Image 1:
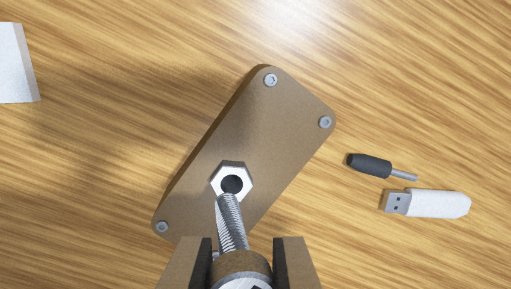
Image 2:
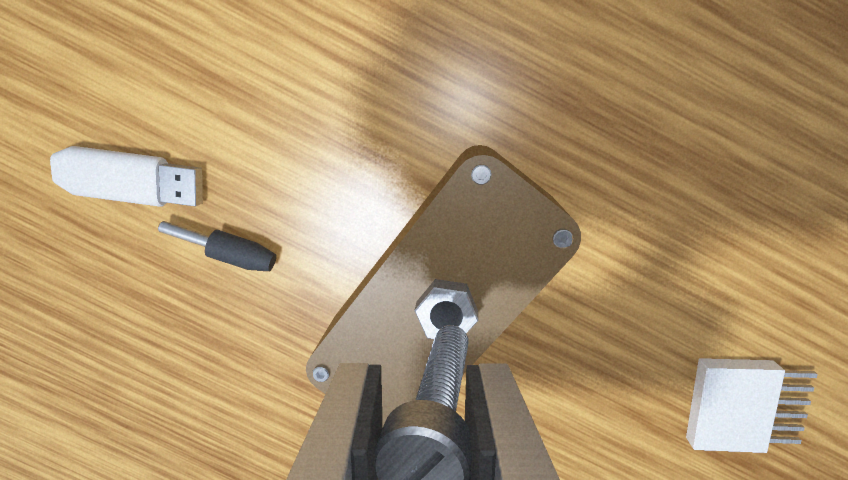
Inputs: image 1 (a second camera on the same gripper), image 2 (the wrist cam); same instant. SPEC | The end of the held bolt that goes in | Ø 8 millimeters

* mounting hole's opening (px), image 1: (231, 184)
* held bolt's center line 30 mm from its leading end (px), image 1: (236, 263)
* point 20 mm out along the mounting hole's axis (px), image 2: (442, 355)
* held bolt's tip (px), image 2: (452, 339)
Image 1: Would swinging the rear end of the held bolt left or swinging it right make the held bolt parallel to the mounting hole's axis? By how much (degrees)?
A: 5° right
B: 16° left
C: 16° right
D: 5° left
D
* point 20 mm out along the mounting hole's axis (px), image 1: (231, 212)
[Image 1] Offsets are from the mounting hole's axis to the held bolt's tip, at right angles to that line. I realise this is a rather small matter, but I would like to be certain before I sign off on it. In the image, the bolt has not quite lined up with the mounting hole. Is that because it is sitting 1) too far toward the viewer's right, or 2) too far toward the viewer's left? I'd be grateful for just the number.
2
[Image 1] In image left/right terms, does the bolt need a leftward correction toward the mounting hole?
No
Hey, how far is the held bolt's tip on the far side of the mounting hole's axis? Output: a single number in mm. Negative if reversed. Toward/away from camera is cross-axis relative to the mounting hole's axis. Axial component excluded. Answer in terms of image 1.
0.3
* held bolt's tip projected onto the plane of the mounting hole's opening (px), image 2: (453, 315)
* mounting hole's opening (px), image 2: (446, 316)
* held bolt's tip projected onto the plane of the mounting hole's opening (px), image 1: (227, 185)
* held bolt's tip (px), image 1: (226, 202)
